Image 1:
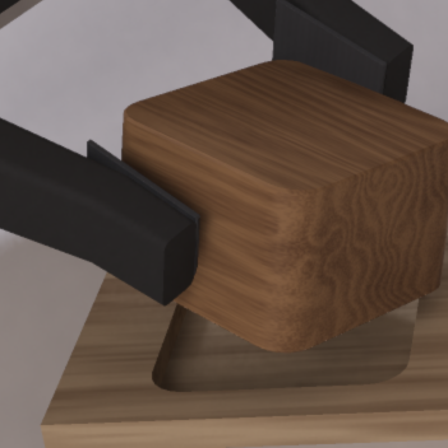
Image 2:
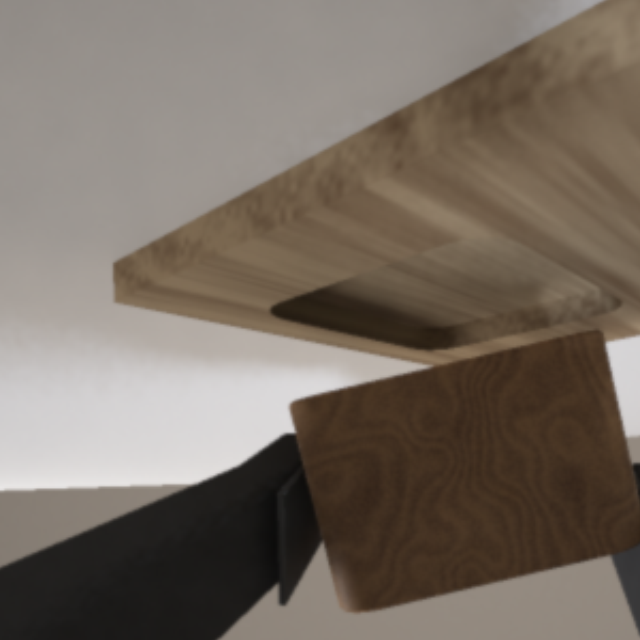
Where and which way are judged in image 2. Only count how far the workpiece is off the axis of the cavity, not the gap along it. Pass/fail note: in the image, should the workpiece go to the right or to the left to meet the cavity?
To the right
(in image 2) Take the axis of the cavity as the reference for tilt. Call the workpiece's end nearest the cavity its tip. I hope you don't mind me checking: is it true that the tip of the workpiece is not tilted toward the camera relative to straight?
No
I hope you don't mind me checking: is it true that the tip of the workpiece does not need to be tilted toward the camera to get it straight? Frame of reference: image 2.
Yes
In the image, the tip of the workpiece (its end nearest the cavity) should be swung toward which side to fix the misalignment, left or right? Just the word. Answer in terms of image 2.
right
